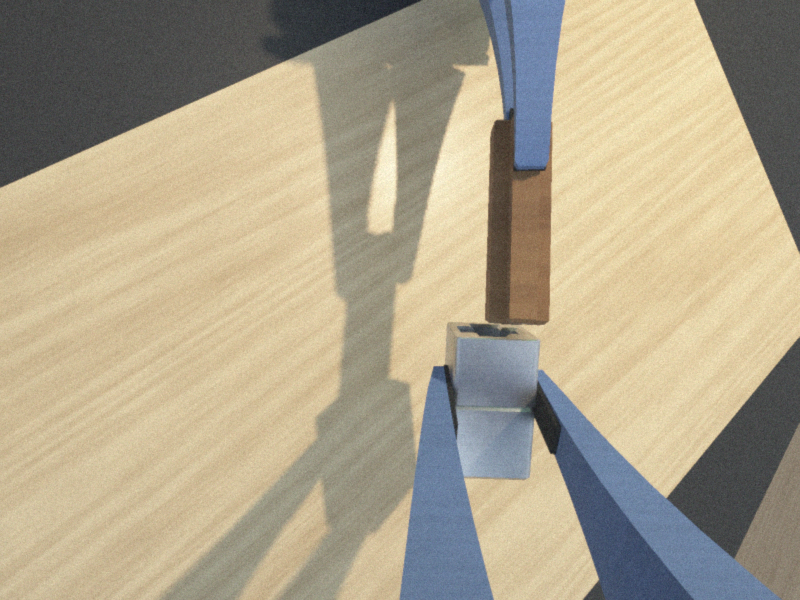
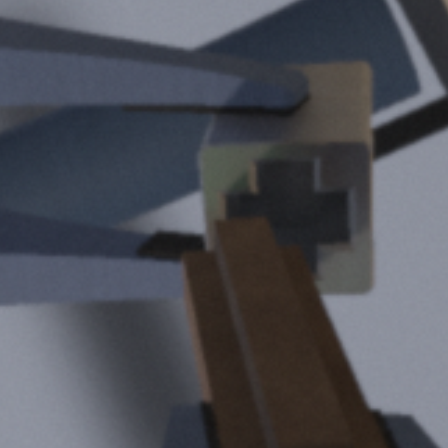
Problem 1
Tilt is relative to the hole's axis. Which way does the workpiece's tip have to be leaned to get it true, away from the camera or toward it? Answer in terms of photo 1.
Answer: Away
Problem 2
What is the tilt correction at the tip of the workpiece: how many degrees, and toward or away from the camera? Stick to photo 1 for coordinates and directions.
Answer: 12° away from the camera
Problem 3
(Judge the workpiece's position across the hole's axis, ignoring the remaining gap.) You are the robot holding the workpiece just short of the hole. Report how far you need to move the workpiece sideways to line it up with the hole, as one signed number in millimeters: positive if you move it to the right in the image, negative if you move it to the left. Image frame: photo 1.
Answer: -8.5 mm
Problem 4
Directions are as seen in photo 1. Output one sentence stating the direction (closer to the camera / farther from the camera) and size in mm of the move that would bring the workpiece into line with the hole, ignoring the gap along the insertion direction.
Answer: Move it 5.9 mm farther from the camera.
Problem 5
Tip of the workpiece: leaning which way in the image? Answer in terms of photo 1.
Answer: Right
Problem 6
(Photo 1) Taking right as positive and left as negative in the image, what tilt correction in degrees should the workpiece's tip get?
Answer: -2°
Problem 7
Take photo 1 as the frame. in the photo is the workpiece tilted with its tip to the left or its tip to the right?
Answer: right
